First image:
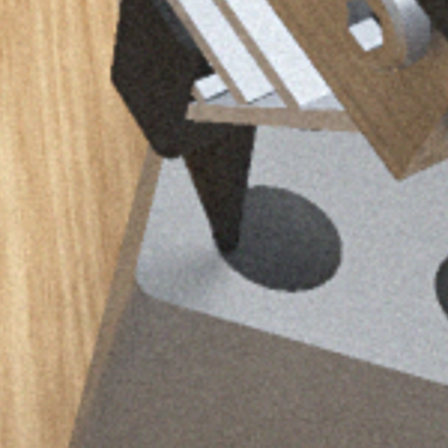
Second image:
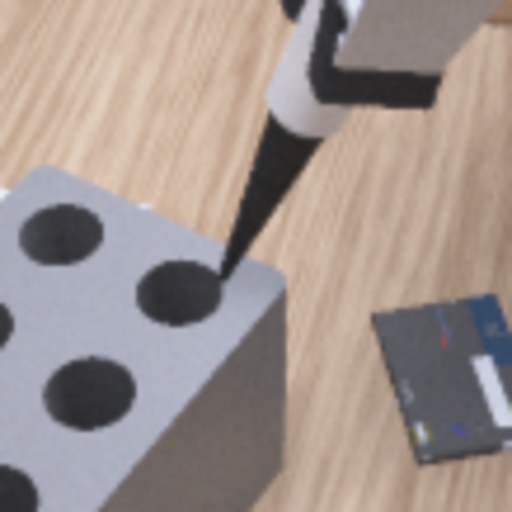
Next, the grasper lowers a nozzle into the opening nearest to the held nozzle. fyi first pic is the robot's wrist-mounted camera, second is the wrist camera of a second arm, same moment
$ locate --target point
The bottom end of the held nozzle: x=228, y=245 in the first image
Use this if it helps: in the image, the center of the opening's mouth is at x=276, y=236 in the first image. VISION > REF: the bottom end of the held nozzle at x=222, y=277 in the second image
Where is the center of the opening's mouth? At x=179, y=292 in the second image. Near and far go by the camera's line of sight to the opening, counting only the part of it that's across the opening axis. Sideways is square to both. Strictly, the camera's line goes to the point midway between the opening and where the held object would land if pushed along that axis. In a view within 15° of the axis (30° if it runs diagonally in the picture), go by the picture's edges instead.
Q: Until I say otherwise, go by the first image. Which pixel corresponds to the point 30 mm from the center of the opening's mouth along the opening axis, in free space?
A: x=358, y=79

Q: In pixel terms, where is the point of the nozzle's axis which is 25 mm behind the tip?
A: x=216, y=145

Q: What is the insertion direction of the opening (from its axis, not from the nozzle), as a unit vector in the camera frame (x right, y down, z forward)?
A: [-0.07, 0.62, 0.78]

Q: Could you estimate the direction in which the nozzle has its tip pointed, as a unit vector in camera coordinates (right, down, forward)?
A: [0.27, 0.47, 0.84]

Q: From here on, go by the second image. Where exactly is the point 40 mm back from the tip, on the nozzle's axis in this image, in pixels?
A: x=298, y=122

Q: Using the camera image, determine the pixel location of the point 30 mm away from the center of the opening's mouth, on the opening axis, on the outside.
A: x=170, y=179

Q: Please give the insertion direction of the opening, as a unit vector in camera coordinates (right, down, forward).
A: [0.05, 0.59, 0.81]

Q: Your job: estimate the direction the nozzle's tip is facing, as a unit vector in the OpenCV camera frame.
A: [-0.31, 0.59, 0.74]

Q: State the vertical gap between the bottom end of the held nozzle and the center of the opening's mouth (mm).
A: 3 mm

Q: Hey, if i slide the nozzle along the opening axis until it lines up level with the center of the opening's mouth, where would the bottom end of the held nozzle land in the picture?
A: x=223, y=286

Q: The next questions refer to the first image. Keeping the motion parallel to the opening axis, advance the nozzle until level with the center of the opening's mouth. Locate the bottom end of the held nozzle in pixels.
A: x=222, y=256

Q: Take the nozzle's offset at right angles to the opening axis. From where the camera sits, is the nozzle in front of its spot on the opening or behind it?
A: in front

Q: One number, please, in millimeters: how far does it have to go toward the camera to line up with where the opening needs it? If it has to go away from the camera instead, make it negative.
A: -7 mm

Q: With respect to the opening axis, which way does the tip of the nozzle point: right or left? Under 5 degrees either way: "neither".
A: Right

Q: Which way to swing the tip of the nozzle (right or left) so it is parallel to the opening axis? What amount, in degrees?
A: Left, 13 degrees

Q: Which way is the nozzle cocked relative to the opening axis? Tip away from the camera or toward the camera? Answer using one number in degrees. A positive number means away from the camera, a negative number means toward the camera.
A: +17
